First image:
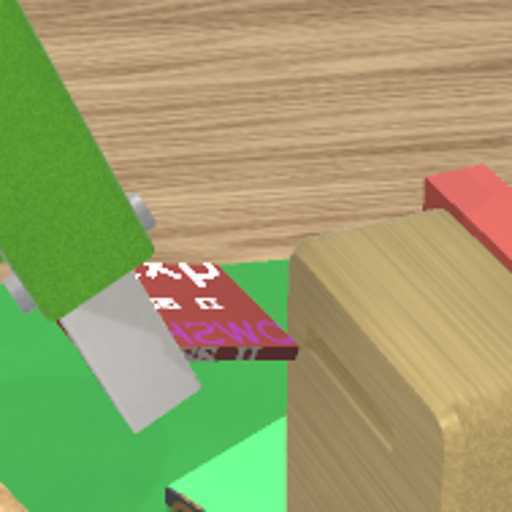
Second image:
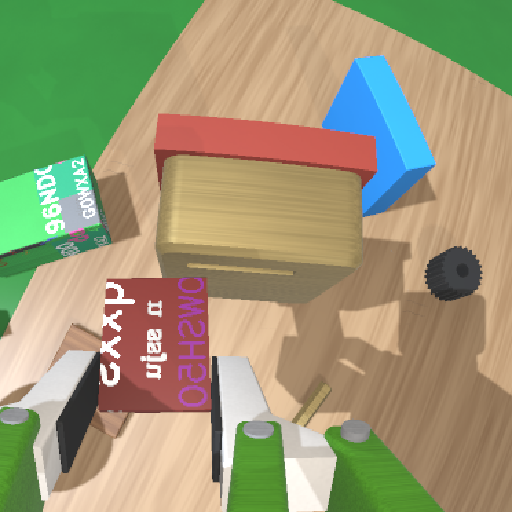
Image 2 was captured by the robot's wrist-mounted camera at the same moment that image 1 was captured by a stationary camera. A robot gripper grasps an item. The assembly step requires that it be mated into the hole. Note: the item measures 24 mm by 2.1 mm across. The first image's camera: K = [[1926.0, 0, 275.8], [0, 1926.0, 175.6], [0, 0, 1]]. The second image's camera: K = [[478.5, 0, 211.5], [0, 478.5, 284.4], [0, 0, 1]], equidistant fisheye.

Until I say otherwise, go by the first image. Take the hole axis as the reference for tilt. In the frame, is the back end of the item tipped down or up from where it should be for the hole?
up
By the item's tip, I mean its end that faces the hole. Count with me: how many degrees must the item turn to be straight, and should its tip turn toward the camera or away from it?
15 degrees, toward the camera.
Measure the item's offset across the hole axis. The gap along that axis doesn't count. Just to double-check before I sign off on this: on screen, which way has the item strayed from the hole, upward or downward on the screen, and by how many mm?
Upward, 13 mm
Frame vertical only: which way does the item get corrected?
Toward the bottom
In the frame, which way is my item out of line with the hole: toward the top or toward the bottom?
top
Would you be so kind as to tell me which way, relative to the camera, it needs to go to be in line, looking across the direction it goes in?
Toward the camera
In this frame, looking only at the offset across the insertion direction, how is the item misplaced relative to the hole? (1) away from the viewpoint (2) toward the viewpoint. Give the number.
1
